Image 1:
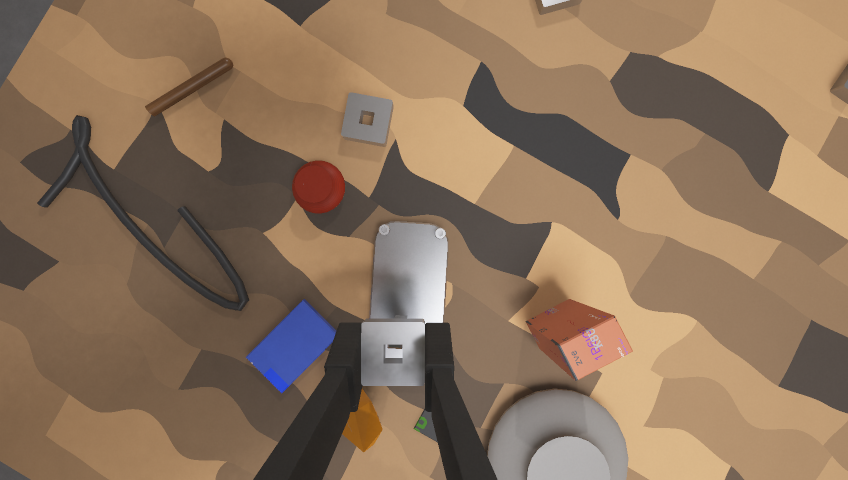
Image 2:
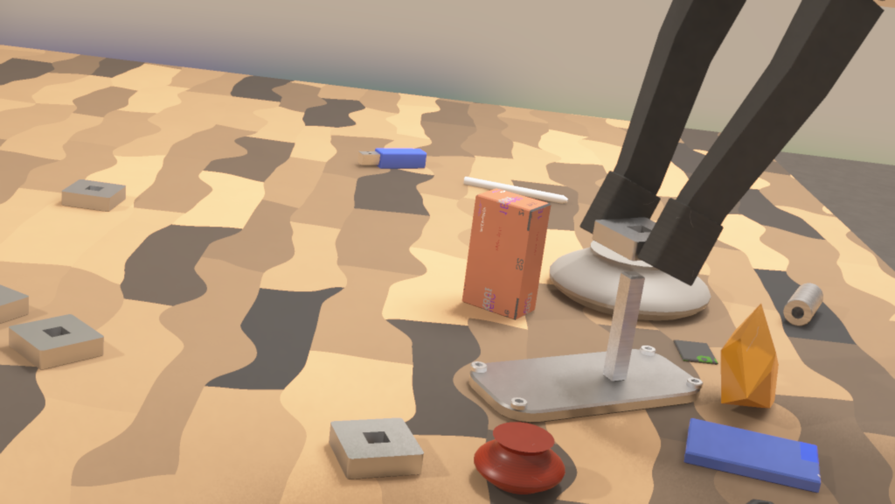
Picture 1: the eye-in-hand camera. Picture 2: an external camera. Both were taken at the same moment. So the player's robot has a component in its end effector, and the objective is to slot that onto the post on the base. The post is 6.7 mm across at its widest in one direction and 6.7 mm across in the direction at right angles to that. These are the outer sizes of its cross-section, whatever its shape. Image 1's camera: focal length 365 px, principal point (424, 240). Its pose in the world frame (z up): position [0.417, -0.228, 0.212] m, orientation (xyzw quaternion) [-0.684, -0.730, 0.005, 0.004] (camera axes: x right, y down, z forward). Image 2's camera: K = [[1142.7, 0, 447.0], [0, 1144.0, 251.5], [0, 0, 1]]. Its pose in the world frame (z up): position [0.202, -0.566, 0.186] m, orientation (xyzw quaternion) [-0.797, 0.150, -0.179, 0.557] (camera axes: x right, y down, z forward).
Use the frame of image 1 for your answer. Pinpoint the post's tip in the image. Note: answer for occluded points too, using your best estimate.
(395, 341)

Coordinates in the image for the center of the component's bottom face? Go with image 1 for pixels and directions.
(394, 348)

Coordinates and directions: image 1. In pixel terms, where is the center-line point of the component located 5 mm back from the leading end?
(393, 352)

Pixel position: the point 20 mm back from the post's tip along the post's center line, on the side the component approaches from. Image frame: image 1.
(390, 355)

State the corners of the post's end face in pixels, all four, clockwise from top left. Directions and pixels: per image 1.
(389, 335), (401, 336), (400, 347), (388, 347)

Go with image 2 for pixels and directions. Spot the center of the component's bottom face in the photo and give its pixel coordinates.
(637, 248)

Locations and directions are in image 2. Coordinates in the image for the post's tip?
(633, 273)

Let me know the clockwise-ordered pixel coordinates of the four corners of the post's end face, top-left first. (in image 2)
(623, 271), (634, 271), (642, 275), (631, 276)

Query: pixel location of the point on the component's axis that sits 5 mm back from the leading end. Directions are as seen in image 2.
(639, 235)

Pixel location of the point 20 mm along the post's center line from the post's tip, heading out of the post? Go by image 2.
(642, 223)

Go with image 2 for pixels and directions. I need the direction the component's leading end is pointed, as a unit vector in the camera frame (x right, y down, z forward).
[-0.12, 0.94, 0.32]

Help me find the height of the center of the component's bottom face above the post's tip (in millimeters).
10.1

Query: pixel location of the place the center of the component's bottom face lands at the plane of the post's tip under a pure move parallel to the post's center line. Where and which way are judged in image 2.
(632, 273)

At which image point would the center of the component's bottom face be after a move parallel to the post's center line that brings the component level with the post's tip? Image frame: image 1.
(396, 342)

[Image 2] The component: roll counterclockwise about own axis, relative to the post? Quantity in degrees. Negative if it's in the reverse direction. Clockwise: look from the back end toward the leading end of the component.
+4

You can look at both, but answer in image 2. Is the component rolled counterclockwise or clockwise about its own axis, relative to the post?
counterclockwise

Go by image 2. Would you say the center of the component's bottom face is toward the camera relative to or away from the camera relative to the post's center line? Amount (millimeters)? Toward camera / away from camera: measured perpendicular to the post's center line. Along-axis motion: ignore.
0.6 mm away
